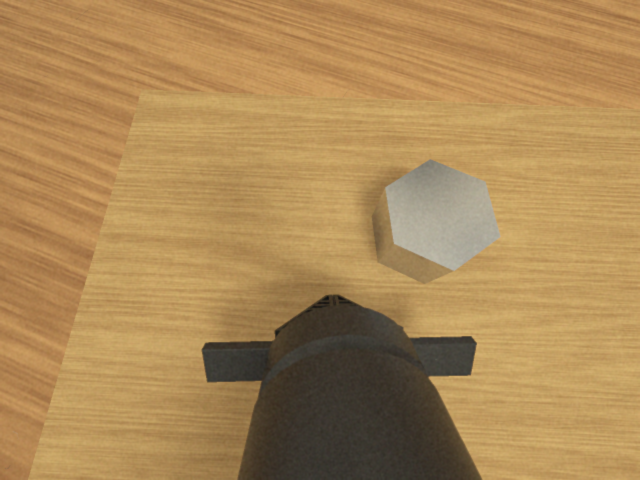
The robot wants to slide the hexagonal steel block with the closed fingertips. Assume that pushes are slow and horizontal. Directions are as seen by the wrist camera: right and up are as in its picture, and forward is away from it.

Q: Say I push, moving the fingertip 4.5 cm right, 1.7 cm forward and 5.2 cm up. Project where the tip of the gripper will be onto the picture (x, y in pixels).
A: (397, 221)

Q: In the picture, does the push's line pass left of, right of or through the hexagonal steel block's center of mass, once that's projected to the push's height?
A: Left of it

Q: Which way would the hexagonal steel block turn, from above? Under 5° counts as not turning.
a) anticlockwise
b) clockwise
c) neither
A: b

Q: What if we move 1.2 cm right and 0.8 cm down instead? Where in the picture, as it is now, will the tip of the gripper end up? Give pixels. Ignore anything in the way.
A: (351, 315)

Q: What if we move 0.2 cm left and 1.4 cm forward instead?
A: (328, 298)
